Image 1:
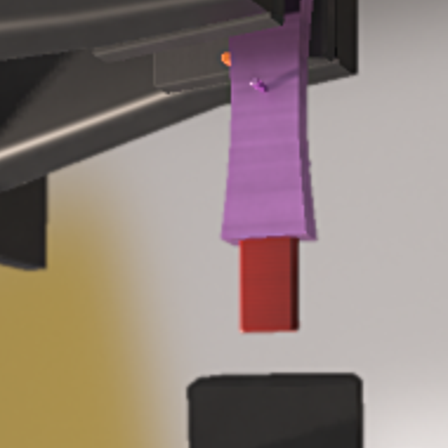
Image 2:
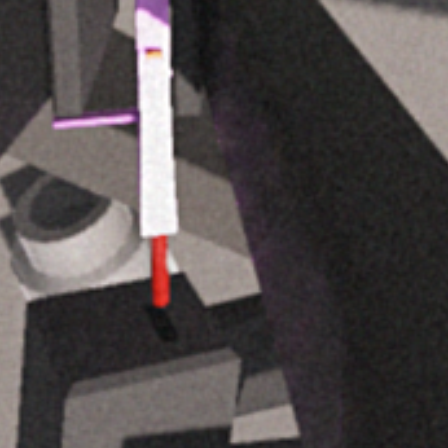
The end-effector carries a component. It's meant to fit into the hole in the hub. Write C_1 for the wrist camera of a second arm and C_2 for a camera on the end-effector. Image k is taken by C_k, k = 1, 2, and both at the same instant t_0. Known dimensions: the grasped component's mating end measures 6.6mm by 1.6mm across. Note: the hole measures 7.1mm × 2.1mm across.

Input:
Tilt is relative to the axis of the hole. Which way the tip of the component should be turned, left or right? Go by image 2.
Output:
It should be turned to the left.
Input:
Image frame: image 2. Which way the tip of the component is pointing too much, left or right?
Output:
It points too much to the right.
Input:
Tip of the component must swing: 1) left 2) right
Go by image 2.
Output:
1
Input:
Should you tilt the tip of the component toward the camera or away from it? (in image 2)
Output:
toward
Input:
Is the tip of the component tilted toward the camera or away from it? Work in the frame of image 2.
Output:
away
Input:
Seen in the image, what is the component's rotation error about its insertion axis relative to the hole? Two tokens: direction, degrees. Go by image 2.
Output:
clockwise 16
